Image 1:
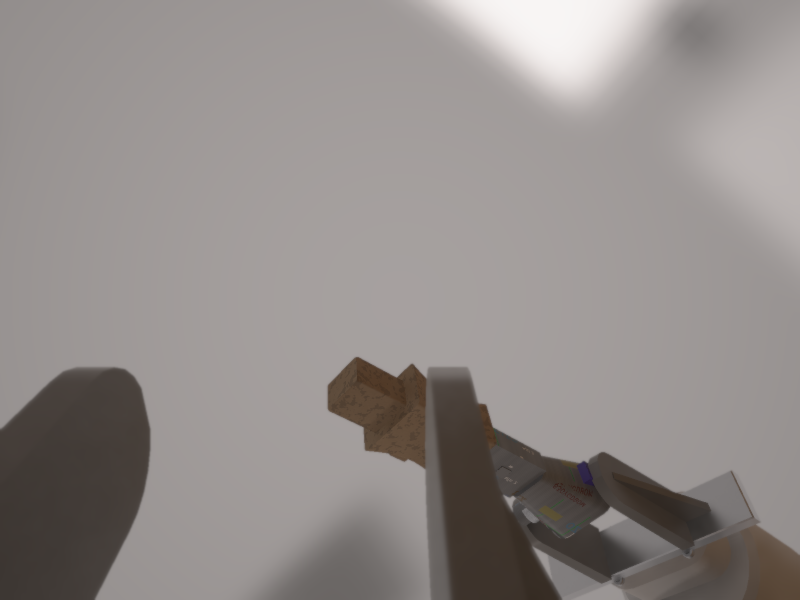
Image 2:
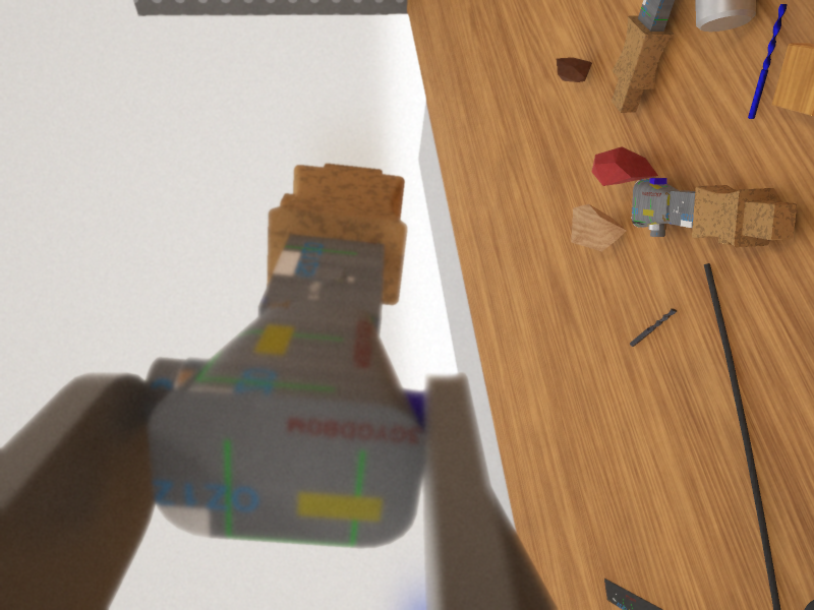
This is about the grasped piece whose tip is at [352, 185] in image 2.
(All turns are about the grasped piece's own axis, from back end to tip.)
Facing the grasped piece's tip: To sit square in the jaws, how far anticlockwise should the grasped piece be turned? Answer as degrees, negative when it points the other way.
-7

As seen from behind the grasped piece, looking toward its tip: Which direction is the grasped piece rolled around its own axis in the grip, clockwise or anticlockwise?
clockwise

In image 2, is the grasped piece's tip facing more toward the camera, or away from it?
away
